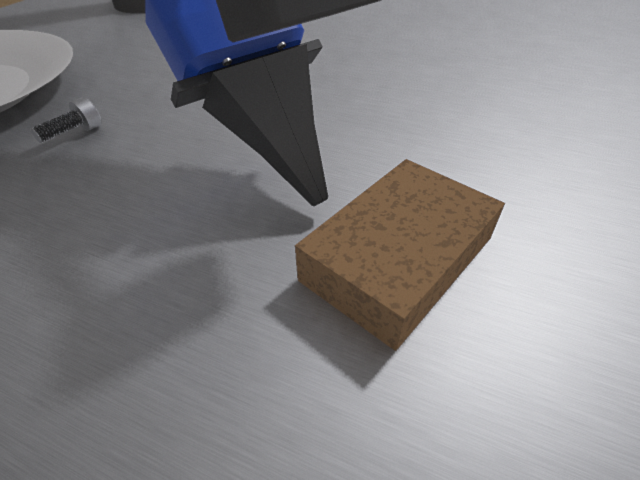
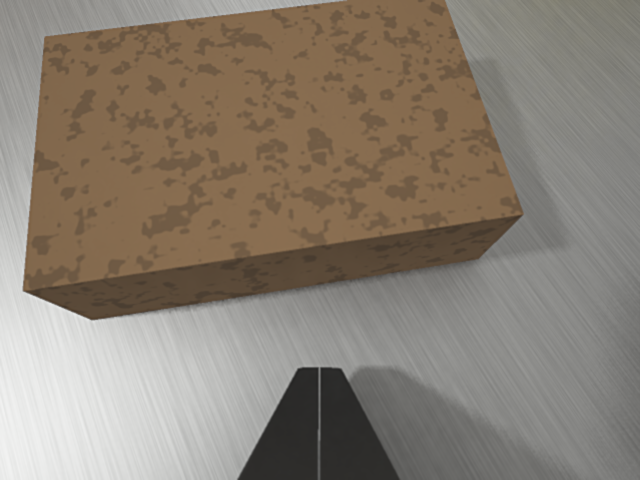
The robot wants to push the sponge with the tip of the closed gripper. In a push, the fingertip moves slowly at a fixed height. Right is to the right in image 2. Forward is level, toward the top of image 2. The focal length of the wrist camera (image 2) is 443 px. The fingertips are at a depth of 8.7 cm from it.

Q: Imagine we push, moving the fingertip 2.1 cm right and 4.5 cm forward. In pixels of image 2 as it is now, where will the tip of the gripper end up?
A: (410, 177)

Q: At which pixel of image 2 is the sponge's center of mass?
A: (269, 152)

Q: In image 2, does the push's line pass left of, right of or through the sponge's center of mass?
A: Right of it

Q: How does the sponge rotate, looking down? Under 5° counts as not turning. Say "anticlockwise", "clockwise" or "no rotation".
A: anticlockwise
